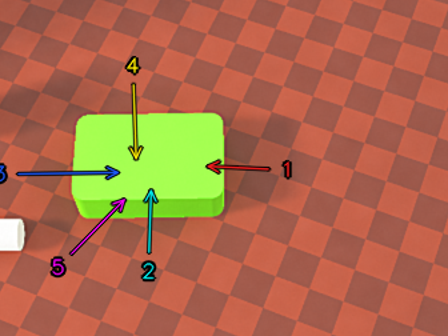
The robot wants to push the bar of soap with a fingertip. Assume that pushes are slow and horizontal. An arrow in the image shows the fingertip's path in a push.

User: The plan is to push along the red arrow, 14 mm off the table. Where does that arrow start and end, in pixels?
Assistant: From (268, 169) to (208, 166)

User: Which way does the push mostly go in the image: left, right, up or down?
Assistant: left

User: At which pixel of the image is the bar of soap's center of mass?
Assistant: (150, 165)

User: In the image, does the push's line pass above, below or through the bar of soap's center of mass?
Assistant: Through it

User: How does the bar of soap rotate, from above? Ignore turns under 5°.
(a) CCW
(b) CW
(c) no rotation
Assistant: c
